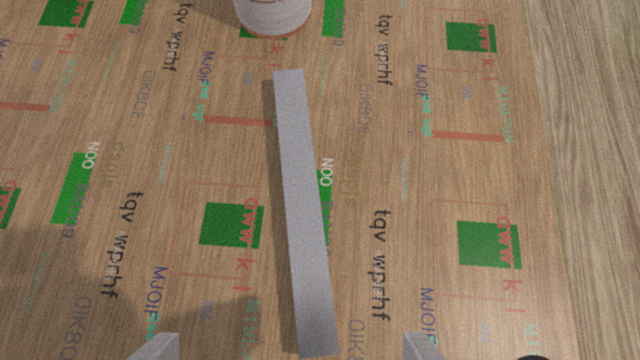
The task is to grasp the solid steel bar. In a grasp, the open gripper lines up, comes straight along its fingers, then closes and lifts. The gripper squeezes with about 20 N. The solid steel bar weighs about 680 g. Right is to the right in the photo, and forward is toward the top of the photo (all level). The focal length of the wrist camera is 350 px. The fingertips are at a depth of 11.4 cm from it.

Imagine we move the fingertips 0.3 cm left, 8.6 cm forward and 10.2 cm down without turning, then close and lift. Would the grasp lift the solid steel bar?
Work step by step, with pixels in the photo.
Open fingertips: (248, 198) and (355, 197)
Their height above the table: 1.0 cm
Way in: clear.
The fingers overlap it by 1.3 cm from their tips.
Width at the pads: 2.5 cm
Once gripped, the pads press on it about 5° from head-on.
Weight: about 680 g
Center of mass: (302, 196)
The pads can hold that.
Answer: Yes
